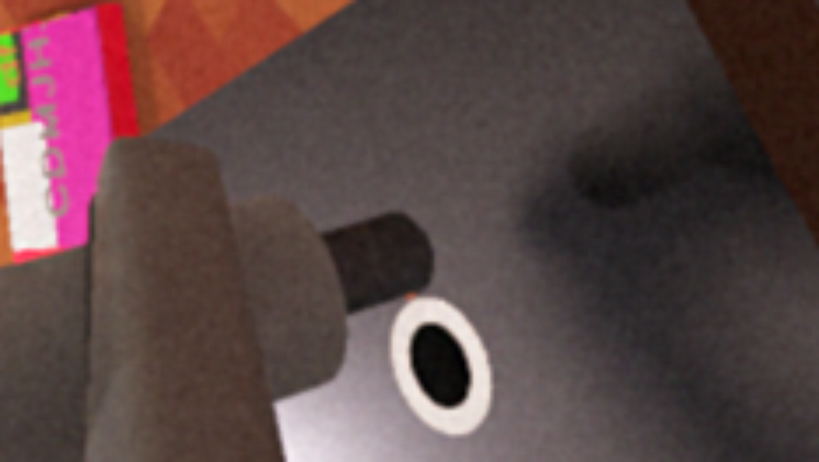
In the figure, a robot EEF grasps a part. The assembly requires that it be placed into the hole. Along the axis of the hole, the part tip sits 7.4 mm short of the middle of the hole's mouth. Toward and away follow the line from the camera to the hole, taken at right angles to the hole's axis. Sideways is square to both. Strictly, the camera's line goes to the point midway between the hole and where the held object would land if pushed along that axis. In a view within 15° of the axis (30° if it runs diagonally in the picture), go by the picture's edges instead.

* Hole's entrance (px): (439, 365)
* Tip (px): (415, 248)
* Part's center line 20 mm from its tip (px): (177, 323)
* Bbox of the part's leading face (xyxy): [398, 220, 434, 276]
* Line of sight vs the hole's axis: 43.2°
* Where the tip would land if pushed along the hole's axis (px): (481, 233)
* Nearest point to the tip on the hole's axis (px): (373, 385)

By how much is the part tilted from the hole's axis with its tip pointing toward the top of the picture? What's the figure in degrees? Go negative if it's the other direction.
3.1

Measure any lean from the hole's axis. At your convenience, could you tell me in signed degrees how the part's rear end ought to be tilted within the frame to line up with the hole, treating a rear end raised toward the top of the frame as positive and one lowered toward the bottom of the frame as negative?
+3.1°

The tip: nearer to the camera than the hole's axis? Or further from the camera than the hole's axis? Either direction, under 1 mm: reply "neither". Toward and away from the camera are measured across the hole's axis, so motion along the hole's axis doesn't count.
Nearer

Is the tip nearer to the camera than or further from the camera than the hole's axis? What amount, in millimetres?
8 mm nearer

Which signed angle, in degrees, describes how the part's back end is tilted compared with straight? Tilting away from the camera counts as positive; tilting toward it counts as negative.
+11.5°
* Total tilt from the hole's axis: 11.9°
